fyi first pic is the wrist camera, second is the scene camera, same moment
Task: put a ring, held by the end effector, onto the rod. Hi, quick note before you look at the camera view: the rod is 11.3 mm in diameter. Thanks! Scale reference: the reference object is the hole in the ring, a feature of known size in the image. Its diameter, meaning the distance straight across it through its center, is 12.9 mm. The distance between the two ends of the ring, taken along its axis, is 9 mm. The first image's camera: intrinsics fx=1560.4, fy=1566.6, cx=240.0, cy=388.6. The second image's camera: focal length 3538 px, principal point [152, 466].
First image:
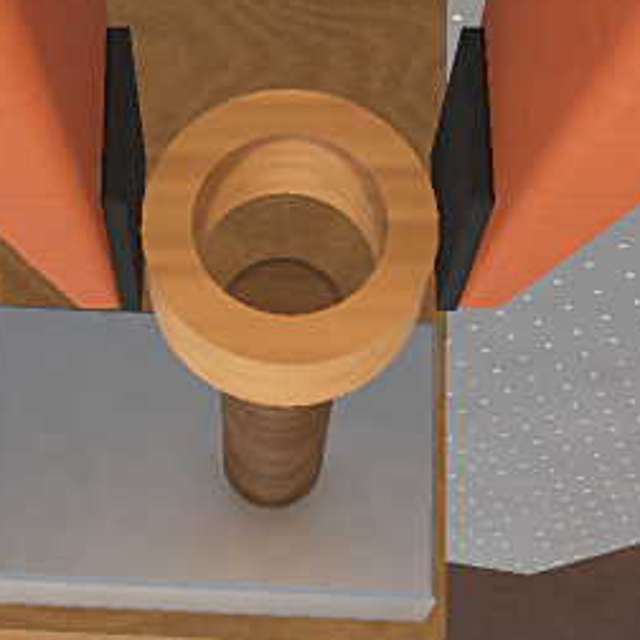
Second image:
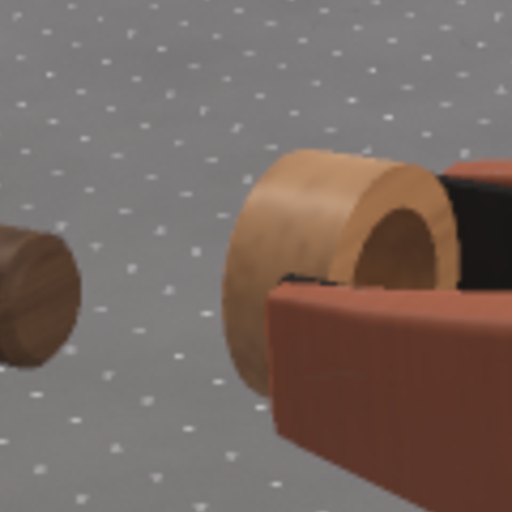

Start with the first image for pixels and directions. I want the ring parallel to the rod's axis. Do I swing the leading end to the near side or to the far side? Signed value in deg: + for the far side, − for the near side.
-1
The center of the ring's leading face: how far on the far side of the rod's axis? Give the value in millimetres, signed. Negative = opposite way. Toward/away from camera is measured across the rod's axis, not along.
-6.7
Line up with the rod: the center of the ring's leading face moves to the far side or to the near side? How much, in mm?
far side, 6.7 mm
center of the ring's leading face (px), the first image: [286, 276]
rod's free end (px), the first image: [282, 311]
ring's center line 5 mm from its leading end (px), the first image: [288, 248]
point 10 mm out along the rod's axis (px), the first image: [285, 265]
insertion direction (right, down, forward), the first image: [0.00, 0.32, 0.95]
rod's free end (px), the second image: [48, 303]
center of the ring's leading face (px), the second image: [290, 274]
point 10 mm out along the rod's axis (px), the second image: [149, 325]
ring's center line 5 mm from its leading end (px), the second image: [345, 283]
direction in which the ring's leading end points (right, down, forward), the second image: [-0.82, -0.17, 0.55]
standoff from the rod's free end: 23.5 mm
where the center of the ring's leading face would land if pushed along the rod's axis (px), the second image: [43, 226]
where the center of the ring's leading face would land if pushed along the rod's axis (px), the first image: [278, 384]
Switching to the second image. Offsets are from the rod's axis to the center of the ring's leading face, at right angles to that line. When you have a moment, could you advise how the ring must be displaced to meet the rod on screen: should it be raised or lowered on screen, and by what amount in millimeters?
Lowered, 6.1 mm
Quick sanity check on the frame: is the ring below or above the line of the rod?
Above
